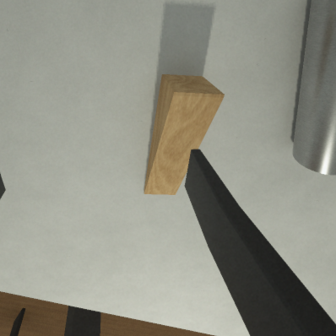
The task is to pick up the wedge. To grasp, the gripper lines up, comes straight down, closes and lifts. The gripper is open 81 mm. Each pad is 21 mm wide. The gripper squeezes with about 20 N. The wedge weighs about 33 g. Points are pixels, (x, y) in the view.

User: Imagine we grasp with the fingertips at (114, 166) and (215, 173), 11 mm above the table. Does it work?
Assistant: Yes.
